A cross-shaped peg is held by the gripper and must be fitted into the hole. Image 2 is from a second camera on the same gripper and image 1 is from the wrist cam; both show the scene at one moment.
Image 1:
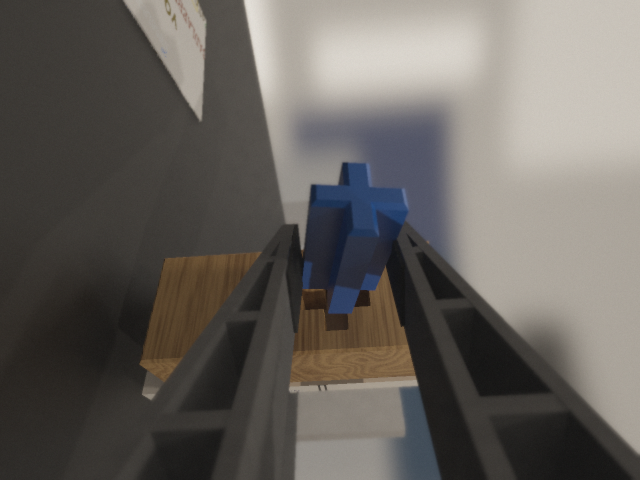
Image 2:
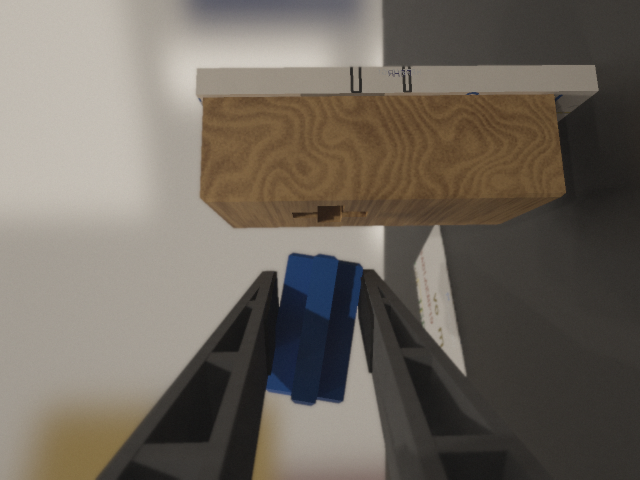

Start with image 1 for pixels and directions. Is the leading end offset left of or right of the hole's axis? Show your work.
Leading end at [337, 281], hole at [334, 297]
Gap along the axis ≈ 14.1 mm
Pushed straight in, it lands at [339, 301]
Its miss has a component of 4.2 px right
Scale that way ≈ 2.92 px/mm
Offset = 4.2 / 2.92 = 1.4 mm
Answer: right
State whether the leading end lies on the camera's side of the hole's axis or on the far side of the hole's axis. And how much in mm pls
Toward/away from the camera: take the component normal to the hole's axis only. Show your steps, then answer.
Image 1: leading end at [337, 281], hole at [334, 297]
Image 2: leading end at [326, 258], hole at [330, 214]
Let g be the gap along the axis, d the offset away from image 1's camera, and s the offset to the right in image 1
s ≈ 1.4 mm
In image 1 it looks 4.8 mm out along the axis: 0.45 g + 0.89 d - 0.01 s = 4.8
In image 2 it looks 13.4 mm out along the axis: 0.98 g + 0.22 d = 13.4
Solving: g = 14.1 mm, d = -1.7 mm
Answer: camera's side, 1.7 mm
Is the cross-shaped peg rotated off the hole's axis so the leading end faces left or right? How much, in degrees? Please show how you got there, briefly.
Leading end at [337, 281]
30 mm back along its center line: [352, 222]
If it were straight, that would be at [331, 223]
The difference has a component of 21.1 px right
At about 3.95 px/mm, that's 21.1 / 3.95 = 5.3 mm
Its back end leans asin(5.3 / 30) = 10° that way, so its leading end points left
Answer: left, 10°
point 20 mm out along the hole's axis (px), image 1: [331, 267]
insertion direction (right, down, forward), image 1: [0.07, 0.58, 0.81]
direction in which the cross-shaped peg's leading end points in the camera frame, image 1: [-0.11, 0.59, 0.80]
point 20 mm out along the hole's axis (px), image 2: [331, 277]
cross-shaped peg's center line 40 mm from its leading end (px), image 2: [304, 392]
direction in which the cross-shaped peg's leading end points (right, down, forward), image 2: [0.16, -0.97, 0.16]
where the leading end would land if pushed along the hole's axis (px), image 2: [325, 213]
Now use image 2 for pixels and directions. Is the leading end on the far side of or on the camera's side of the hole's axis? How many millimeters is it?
camera's side, 1.7 mm
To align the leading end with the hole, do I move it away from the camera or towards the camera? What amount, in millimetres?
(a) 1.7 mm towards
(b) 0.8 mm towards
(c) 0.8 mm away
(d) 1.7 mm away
d
